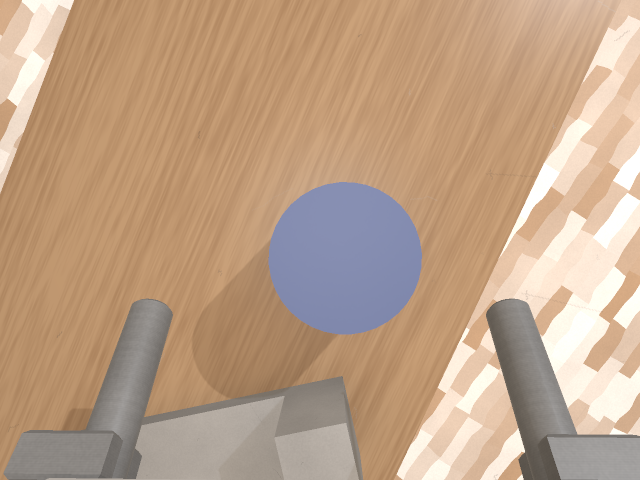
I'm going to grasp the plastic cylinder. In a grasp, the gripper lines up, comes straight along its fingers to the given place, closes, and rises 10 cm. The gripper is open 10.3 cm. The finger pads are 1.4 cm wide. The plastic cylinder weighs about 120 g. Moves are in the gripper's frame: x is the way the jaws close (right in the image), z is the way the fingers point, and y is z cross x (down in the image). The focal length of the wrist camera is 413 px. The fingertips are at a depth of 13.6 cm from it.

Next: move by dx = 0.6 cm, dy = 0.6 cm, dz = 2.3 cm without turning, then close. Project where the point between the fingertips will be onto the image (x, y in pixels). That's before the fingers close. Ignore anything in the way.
(344, 264)

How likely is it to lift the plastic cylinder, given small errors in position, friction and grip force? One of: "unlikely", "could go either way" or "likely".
likely
